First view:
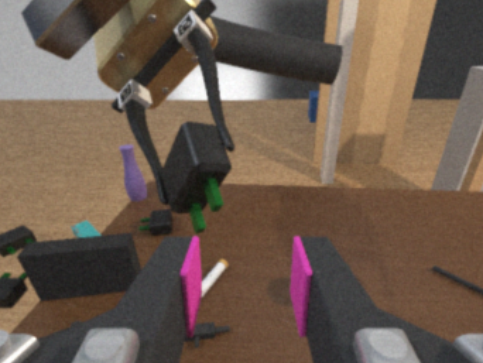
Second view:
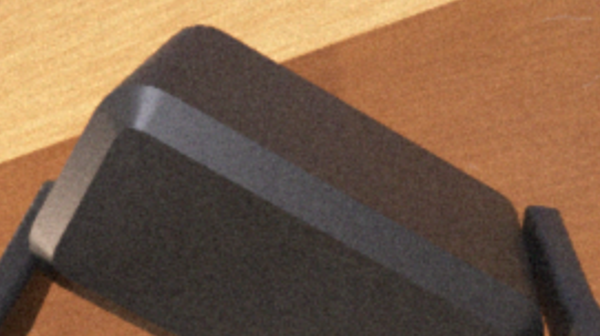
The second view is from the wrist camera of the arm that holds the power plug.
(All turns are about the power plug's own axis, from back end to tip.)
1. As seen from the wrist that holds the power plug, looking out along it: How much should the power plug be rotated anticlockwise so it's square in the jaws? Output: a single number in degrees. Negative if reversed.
26.5
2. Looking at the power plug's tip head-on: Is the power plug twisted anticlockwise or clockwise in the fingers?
anticlockwise
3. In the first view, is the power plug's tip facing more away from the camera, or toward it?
toward
